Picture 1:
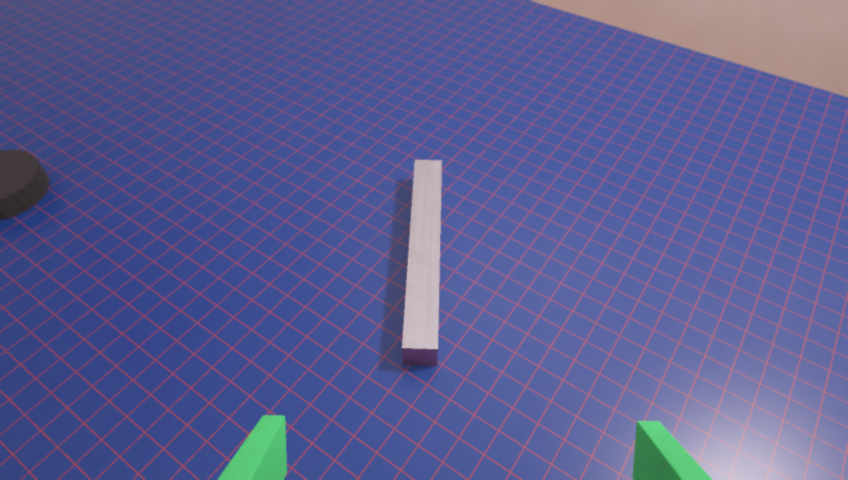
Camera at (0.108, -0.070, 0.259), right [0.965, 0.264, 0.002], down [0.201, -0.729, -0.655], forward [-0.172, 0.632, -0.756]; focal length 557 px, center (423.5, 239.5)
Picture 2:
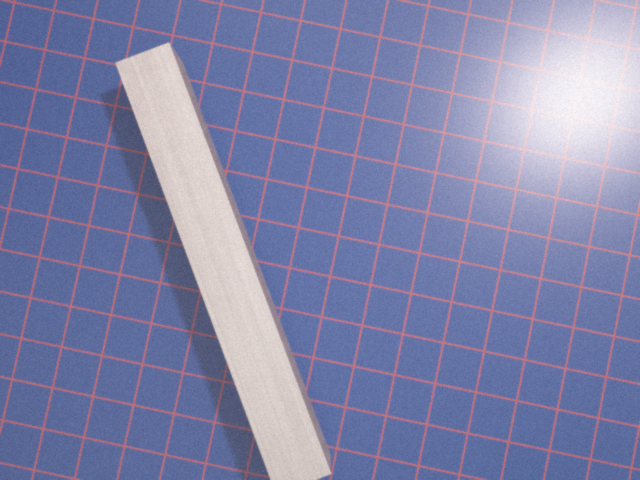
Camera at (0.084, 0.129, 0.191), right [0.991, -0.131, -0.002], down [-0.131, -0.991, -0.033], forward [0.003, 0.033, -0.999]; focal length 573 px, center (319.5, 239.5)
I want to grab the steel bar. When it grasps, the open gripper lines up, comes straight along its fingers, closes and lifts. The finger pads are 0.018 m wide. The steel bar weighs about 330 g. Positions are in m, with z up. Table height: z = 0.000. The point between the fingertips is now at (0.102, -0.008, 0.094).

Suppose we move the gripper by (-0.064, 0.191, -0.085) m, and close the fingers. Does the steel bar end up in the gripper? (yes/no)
yes

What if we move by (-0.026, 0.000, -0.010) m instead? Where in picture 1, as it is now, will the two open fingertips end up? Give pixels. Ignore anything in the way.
(217, 435) and (541, 440)

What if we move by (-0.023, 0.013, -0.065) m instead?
(276, 460) and (530, 464)

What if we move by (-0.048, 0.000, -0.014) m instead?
(160, 423) and (472, 427)

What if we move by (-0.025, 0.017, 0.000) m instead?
(235, 373) and (554, 378)
